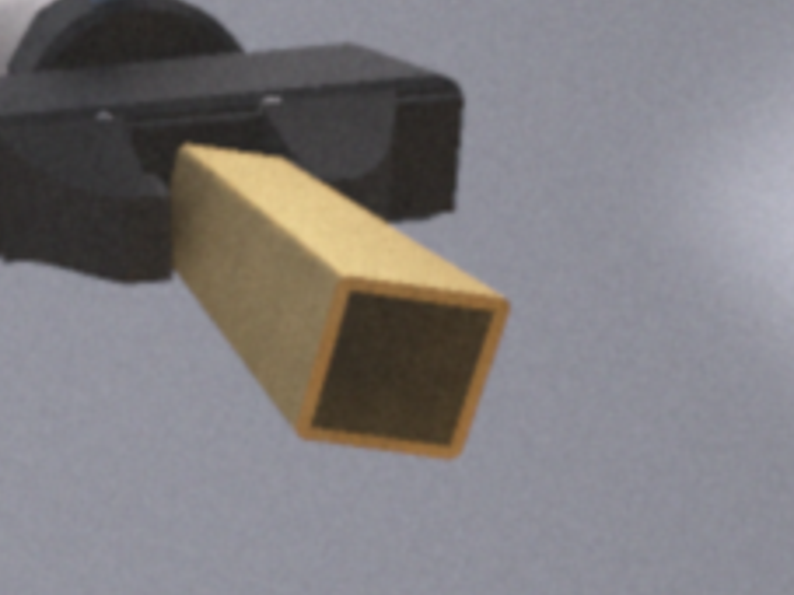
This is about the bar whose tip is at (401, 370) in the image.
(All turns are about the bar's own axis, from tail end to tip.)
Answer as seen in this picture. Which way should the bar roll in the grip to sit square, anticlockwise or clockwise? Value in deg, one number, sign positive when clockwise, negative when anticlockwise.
-13.5
